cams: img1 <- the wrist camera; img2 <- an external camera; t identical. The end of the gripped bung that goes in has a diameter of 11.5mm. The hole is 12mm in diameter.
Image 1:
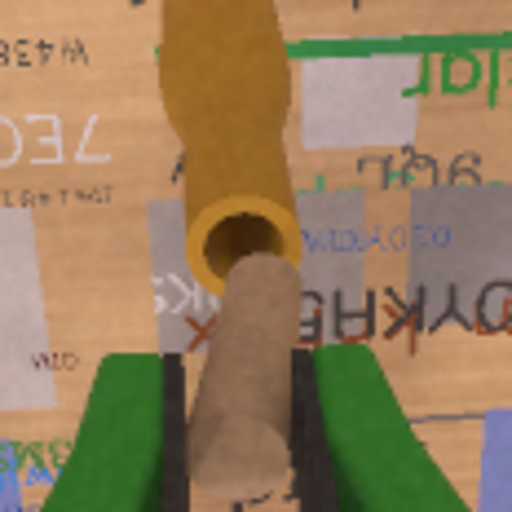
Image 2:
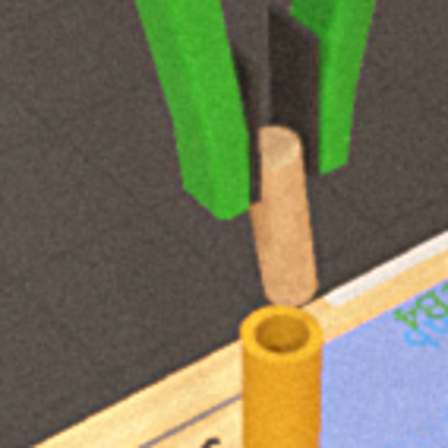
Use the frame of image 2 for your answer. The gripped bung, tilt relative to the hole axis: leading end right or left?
right
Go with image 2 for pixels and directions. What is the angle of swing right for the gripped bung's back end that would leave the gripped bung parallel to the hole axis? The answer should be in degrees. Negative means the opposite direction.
+7
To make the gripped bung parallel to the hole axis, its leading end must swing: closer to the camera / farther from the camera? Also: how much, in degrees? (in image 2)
closer, 5 deg
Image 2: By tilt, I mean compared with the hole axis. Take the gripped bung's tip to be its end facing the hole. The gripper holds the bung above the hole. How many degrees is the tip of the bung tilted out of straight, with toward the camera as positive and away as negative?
-5°
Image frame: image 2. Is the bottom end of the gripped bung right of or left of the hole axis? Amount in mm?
right, 1.7 mm
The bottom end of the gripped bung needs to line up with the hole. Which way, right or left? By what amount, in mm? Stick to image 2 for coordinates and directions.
left, 1.7 mm
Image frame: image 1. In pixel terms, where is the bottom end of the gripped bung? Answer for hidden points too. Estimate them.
(264, 287)
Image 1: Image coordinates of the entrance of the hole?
(244, 249)
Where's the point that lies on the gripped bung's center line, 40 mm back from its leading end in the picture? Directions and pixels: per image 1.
(235, 456)
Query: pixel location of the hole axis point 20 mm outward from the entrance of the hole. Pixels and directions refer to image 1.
(251, 316)
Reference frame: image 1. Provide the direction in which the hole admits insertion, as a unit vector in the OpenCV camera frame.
[-0.08, -0.51, 0.85]
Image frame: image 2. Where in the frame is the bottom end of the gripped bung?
(290, 286)
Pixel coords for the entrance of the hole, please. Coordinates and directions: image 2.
(282, 334)
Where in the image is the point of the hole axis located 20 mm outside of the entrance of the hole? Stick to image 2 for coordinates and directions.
(282, 262)
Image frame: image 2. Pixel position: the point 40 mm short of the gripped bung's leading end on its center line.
(269, 150)
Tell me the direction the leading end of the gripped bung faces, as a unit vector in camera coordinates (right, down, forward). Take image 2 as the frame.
[0.13, 0.71, 0.69]
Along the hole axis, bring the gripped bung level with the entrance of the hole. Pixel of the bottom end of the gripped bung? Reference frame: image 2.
(290, 329)
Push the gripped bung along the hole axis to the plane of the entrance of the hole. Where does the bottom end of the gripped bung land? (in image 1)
(259, 248)
